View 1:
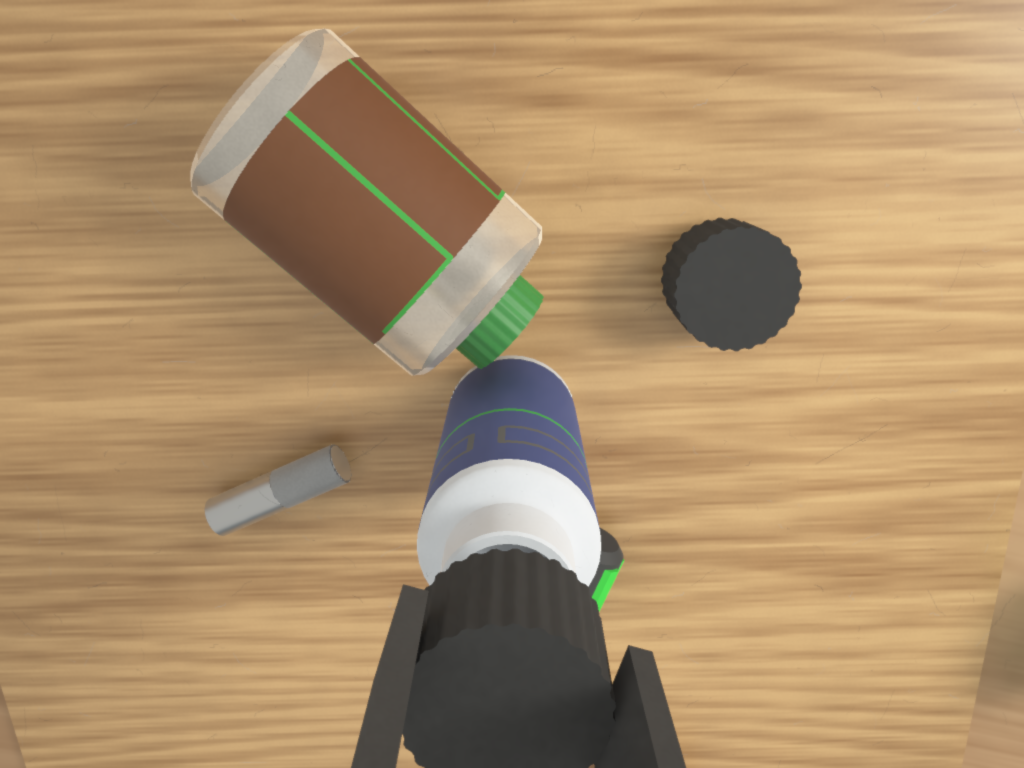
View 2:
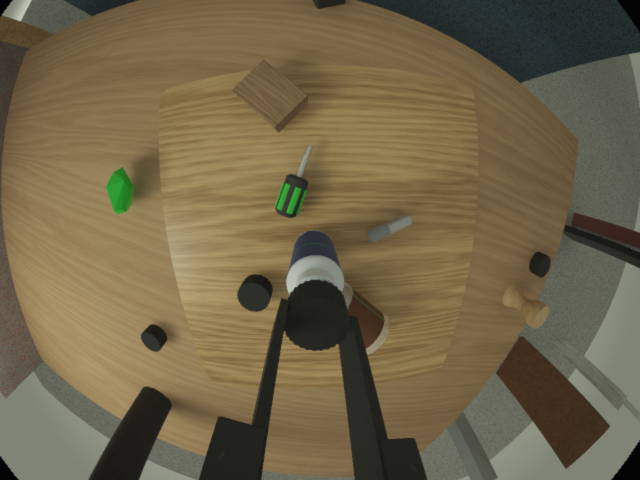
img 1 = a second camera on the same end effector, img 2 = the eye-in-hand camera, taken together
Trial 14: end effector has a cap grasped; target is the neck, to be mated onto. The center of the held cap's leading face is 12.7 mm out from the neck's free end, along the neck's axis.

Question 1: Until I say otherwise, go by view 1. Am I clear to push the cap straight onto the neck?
Yes. It's lined up and straight, so slide it straight on.
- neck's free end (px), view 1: (507, 594)
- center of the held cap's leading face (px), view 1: (507, 630)
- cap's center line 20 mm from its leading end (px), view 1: (505, 704)
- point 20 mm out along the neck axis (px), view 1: (506, 657)
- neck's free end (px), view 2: (315, 295)
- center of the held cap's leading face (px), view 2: (316, 305)
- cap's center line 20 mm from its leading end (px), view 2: (316, 323)
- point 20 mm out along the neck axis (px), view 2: (316, 311)
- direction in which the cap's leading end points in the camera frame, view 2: [-0.02, -0.25, 0.97]
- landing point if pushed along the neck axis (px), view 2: (315, 296)
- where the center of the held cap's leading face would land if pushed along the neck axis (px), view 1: (508, 593)
